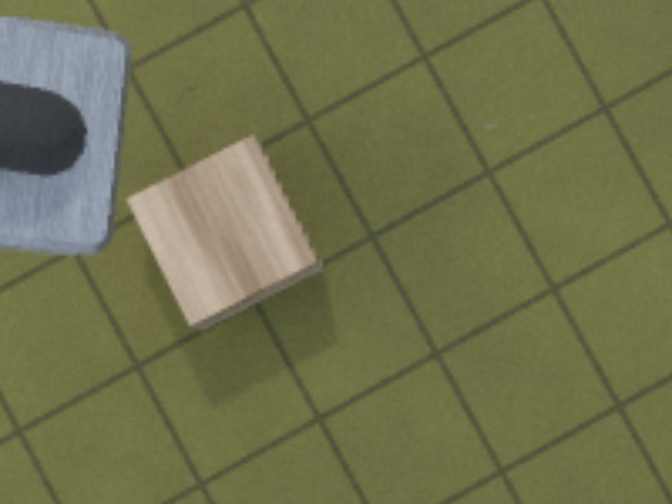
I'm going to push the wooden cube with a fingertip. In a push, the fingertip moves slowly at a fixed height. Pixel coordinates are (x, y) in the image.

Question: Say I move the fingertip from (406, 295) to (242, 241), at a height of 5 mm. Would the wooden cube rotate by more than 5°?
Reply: No
